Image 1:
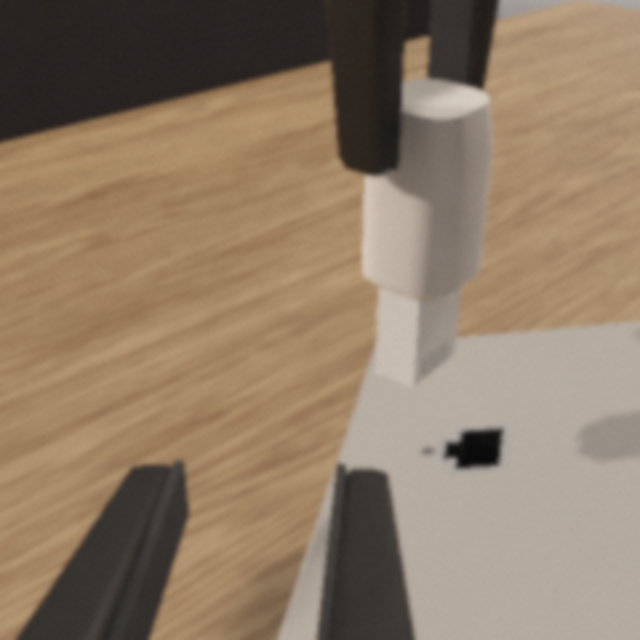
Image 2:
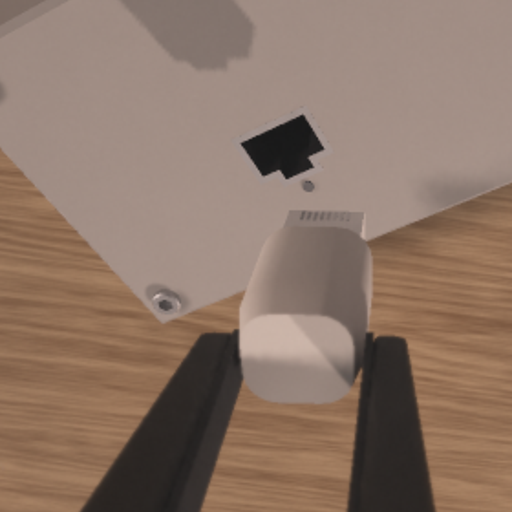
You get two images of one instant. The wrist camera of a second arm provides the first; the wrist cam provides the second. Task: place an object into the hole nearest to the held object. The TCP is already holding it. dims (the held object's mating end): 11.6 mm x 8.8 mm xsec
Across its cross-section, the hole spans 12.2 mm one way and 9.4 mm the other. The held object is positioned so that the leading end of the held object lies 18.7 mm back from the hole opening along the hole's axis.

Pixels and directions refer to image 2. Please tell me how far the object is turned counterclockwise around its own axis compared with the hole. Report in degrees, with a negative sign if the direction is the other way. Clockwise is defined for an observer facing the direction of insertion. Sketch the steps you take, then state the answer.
Across its leading end, its midline runs from (290, 229) to (364, 231)
Matched to the hole, that would run from (295, 244) to (360, 215)
So it's rolled about 26° clockwise
Final answer: -26
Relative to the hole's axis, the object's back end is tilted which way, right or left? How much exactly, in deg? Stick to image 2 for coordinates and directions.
4° left
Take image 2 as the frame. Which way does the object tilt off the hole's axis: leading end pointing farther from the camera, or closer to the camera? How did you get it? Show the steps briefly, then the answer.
Leading end at (327, 230)
30 mm back along its center line: (306, 323)
If it were straight, that would be at (319, 364)
The difference has a component of 35.7 px closer to the camera
At about 5.63 px/mm, that's 35.7 / 5.63 = 6.3 mm
Its back end leans asin(6.3 / 30) = 12° that way, so its leading end points farther from the camera
Final answer: Farther
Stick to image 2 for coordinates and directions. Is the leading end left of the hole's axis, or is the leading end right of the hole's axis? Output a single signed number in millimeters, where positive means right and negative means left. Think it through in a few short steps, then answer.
Leading end at (327, 230), hole at (282, 146)
Gap along the axis ≈ 18.7 mm
Pushed straight in, it lands at (332, 166)
Its miss has a component of 51.1 px right
Scale that way ≈ 5.95 px/mm
Offset = 51.1 / 5.95 = 8.6 mm
Final answer: 8.6
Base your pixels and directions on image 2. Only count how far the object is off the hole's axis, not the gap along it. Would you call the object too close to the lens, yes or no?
No
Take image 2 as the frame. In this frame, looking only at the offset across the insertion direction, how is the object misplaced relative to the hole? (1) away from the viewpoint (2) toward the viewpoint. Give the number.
1
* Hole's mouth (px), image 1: (479, 448)
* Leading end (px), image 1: (415, 364)
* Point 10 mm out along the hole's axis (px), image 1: (472, 393)
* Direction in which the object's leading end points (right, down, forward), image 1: [-0.05, 0.77, 0.64]
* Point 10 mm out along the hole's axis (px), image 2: (278, 178)
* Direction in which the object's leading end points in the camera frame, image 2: [0.00, -0.55, 0.84]
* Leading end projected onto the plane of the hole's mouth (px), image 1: (433, 469)
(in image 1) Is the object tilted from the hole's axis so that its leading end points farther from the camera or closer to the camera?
Farther
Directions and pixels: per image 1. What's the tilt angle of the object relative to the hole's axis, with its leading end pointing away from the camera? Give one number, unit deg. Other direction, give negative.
6
